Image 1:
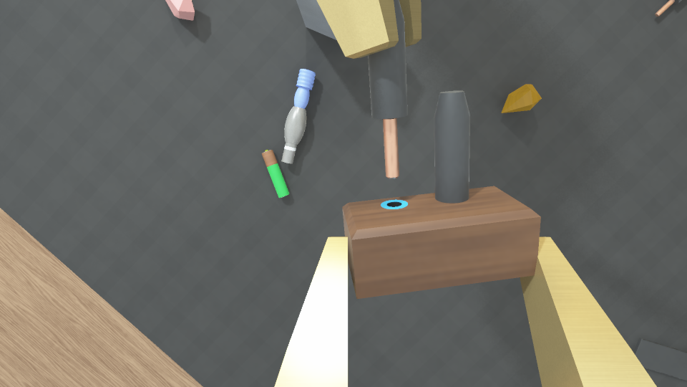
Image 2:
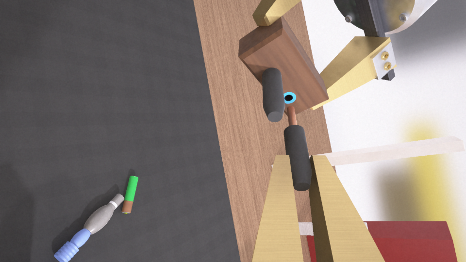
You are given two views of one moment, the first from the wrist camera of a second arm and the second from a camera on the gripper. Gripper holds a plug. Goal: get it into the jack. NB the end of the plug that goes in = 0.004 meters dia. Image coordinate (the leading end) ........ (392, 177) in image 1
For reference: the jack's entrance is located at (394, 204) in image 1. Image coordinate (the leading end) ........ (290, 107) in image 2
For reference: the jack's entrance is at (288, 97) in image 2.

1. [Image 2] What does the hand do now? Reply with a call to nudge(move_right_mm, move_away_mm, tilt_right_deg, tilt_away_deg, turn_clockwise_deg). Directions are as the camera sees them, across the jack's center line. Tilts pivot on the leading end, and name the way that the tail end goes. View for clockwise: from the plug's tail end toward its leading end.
nudge(-0.2, -0.1, 0, 0, 0)
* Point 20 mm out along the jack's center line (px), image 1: (391, 138)
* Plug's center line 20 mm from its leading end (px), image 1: (389, 108)
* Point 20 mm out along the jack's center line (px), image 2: (292, 122)
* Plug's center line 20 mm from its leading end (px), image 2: (294, 135)
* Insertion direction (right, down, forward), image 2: [0.04, -0.72, 0.69]
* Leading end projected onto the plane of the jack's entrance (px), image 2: (289, 97)
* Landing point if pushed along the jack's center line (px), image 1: (393, 204)
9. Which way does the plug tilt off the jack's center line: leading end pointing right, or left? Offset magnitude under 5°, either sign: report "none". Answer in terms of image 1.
none
